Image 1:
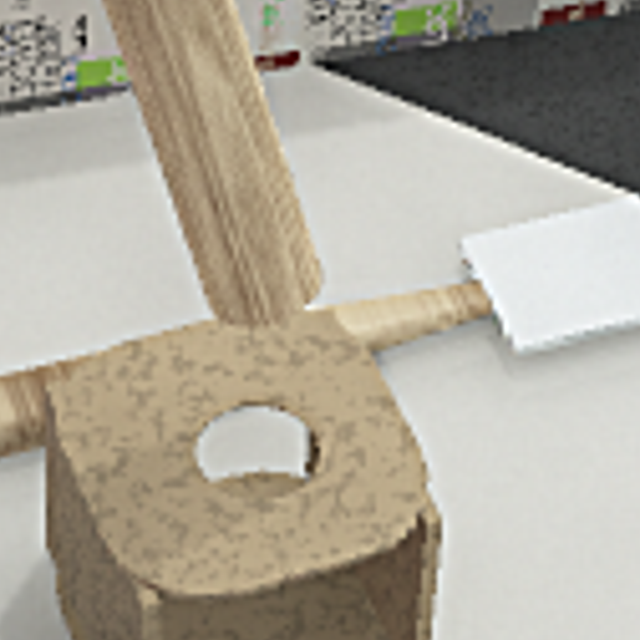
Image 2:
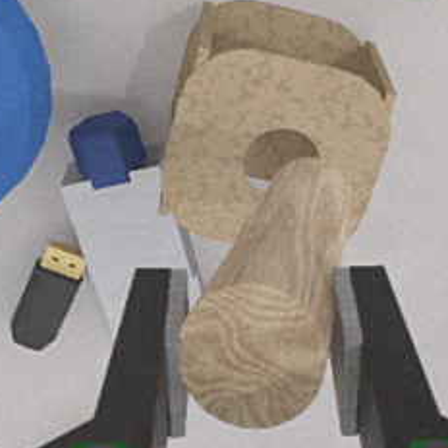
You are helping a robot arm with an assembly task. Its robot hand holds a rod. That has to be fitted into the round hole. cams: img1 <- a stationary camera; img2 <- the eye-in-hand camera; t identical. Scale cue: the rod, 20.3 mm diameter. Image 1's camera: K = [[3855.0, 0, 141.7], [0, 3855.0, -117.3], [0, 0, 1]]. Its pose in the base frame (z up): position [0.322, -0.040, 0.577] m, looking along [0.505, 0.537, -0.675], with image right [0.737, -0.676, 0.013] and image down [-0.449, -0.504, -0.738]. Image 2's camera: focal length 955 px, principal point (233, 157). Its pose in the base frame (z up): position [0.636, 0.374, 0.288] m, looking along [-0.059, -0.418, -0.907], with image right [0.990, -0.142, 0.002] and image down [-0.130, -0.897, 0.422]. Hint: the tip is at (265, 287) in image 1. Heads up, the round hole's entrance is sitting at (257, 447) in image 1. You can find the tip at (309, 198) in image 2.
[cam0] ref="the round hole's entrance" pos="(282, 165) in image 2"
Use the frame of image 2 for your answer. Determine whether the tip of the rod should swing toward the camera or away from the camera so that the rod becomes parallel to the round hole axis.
Toward

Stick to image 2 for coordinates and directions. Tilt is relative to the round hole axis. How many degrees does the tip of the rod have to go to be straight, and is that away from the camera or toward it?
17°, toward the camera

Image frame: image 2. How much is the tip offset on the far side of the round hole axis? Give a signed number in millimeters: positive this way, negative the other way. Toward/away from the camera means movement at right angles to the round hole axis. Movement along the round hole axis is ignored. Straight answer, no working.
-6

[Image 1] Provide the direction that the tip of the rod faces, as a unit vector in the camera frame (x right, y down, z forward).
[0.27, 0.80, 0.54]

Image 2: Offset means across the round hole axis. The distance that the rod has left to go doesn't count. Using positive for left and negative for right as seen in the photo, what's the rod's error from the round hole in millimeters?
-6 mm

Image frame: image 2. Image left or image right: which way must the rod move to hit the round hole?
Image left

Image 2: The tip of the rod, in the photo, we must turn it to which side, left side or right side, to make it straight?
left

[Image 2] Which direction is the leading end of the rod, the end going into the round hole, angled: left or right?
right

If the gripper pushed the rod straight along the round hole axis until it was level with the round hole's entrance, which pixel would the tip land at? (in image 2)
(300, 143)

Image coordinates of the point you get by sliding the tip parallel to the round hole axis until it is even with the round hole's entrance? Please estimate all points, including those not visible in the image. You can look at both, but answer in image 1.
(258, 411)

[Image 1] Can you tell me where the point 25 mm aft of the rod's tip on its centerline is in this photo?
(228, 177)

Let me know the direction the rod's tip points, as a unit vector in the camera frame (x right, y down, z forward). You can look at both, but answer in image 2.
[0.15, -0.16, 0.98]

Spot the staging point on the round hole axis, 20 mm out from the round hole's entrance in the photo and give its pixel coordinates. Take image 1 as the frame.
(261, 373)

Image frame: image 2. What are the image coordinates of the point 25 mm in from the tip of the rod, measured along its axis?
(301, 221)

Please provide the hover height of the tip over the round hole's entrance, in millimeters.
33 mm

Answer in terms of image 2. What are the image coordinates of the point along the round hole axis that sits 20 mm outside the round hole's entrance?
(285, 198)

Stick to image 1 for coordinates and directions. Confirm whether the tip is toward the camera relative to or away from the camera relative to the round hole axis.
Away
